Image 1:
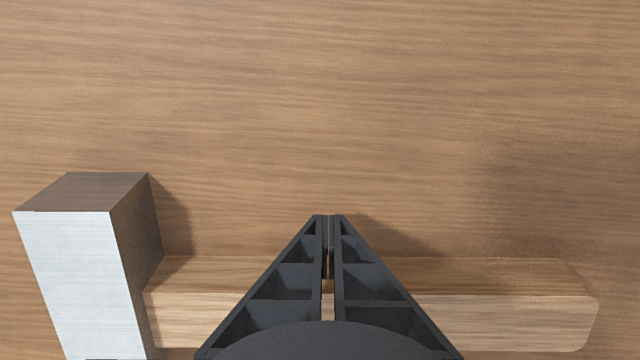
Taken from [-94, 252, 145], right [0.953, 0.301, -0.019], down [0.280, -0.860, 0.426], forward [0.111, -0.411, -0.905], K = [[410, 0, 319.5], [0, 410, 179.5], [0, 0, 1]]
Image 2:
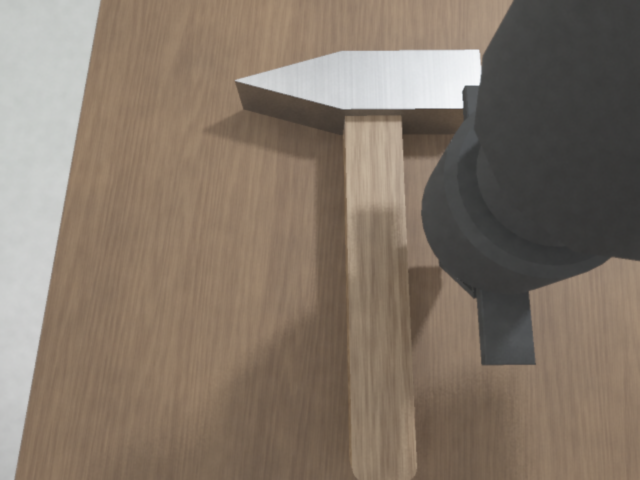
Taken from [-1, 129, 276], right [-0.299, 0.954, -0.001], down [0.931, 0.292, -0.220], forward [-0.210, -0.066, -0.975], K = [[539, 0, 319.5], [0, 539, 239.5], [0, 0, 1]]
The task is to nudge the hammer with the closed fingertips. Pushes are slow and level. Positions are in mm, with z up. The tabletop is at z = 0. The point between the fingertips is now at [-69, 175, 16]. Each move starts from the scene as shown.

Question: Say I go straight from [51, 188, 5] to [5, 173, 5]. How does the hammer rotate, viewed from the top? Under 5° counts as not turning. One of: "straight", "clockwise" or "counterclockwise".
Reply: straight

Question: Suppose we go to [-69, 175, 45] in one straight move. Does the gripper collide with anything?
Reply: No.

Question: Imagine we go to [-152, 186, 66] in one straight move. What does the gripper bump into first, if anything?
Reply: Nothing

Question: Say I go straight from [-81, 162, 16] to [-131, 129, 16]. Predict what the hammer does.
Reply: It slides along with almost no turn.

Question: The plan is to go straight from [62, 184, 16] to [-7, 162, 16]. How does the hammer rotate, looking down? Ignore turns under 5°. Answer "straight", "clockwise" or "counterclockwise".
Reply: straight

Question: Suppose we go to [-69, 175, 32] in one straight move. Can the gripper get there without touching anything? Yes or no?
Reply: Yes
